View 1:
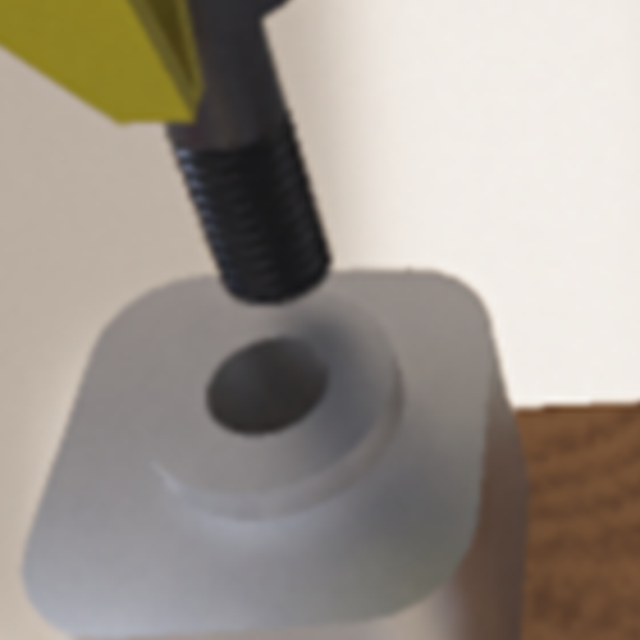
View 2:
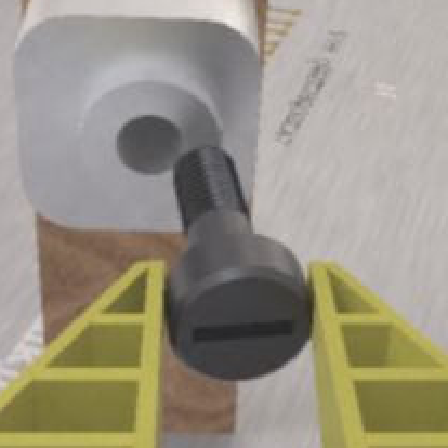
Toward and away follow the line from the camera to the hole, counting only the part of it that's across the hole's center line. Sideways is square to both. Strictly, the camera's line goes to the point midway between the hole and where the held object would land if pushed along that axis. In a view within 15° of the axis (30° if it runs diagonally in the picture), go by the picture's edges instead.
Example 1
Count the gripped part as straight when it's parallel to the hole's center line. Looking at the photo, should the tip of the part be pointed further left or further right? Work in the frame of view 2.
It should be pointed further right.
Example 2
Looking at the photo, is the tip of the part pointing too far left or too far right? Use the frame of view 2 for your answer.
It's pointing too far left.
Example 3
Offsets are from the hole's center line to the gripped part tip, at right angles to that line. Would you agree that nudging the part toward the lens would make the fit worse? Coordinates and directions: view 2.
No
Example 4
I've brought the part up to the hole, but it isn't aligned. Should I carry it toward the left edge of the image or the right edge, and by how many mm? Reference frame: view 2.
The left edge, 8.4 mm
